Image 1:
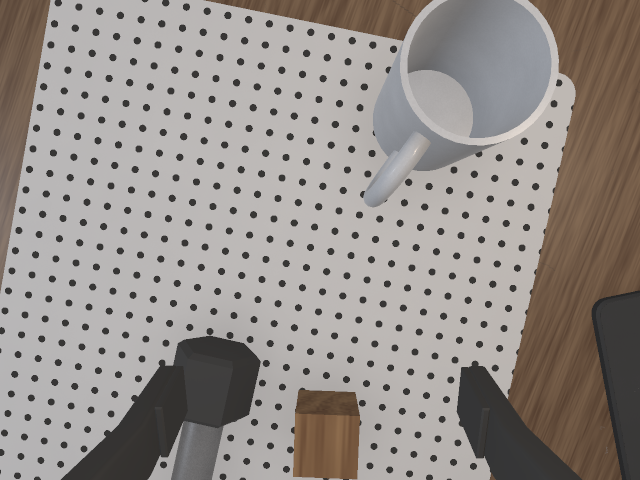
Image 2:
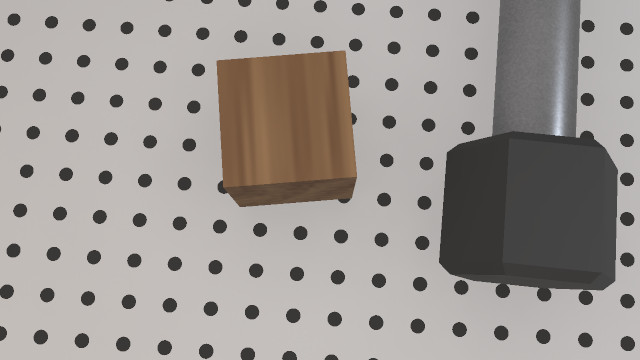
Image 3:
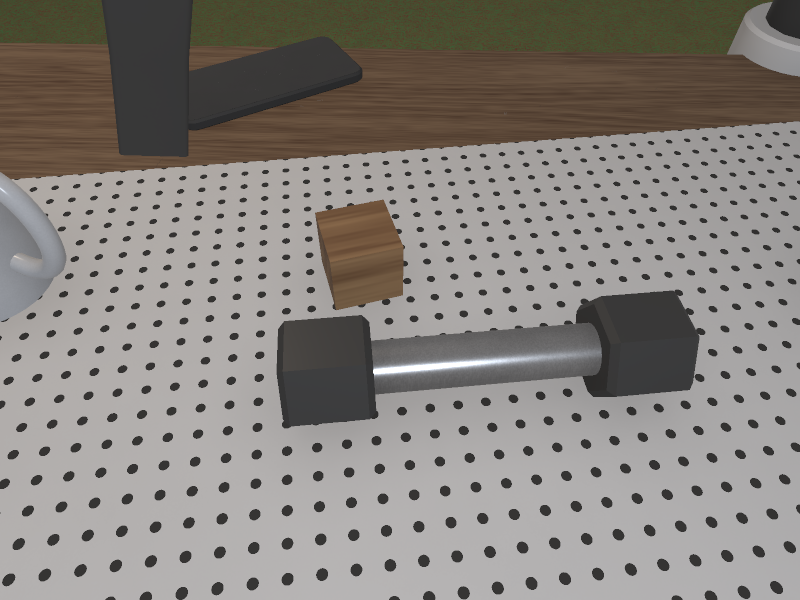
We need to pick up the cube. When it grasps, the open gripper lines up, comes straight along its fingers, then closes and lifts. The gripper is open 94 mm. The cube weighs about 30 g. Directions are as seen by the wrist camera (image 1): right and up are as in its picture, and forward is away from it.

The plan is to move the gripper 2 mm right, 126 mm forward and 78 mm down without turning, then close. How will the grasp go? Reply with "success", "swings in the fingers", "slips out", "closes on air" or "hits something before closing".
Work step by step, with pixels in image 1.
Open fingertips: [248, 450] and [401, 450]
Their height above the table: 17 mm
Way in: clear.
The fingers overlap it by 21 mm from their tips.
Width at the pads: 36 mm
Once gripped, the pads press on it head-on.
Weight: about 30 g
Center of mass: [326, 431]
The pads can hold that.
Answer: success
